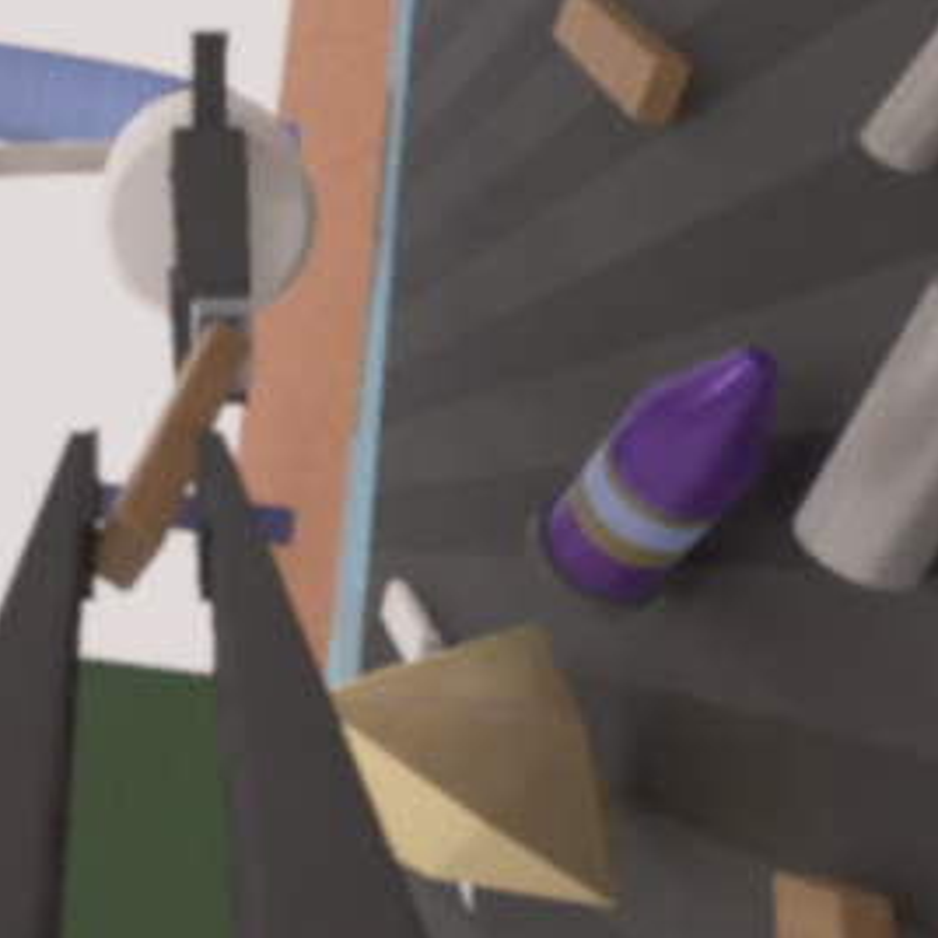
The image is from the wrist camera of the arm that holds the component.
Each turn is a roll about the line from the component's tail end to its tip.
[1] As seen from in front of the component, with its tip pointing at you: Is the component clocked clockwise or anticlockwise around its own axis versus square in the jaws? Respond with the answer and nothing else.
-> anticlockwise
